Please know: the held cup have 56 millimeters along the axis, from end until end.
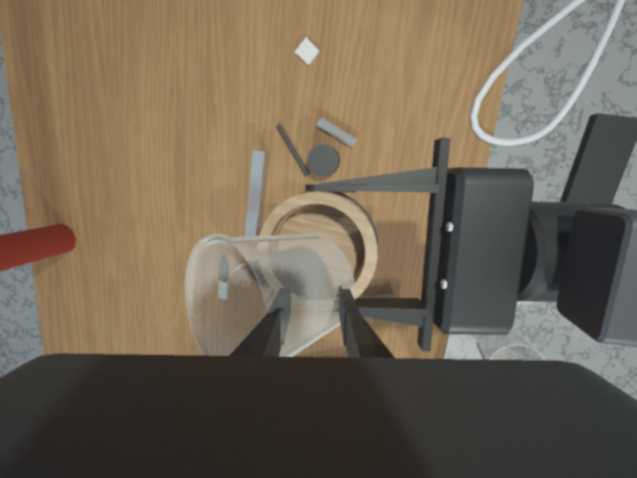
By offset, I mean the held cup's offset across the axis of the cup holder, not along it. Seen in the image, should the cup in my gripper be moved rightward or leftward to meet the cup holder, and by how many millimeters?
Leftward, 2.1 mm
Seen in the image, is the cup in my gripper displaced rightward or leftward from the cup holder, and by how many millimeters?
Rightward, 2.1 mm
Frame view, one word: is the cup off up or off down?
down
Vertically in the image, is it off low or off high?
Low
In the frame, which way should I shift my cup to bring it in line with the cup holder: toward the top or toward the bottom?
top
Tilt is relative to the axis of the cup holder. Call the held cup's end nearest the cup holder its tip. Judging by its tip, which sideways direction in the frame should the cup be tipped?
Left
